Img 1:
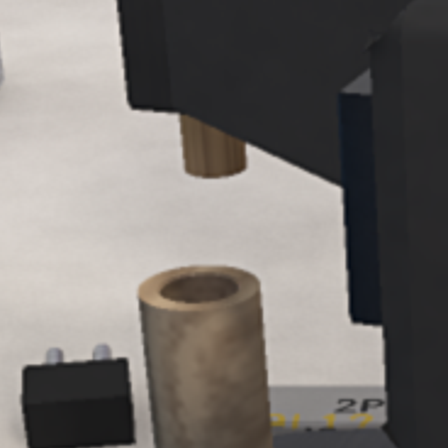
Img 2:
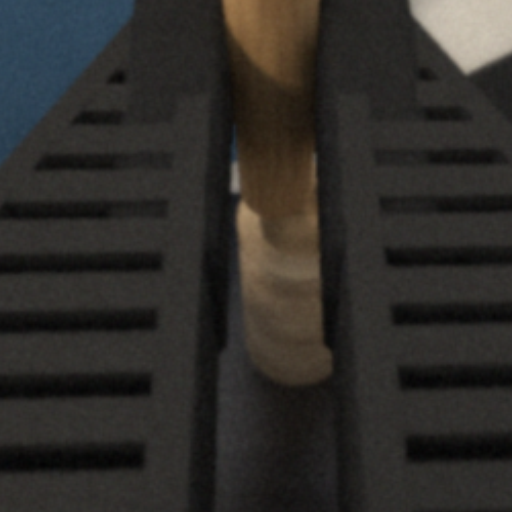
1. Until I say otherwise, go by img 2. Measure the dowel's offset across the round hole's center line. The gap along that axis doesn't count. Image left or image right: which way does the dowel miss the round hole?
Image left
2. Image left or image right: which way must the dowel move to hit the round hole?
Image right
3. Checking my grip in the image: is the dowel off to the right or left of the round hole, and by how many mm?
Left, 3 mm
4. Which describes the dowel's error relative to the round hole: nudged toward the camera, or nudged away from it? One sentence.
It's nudged toward the camera.
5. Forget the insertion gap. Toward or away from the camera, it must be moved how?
Away from the camera
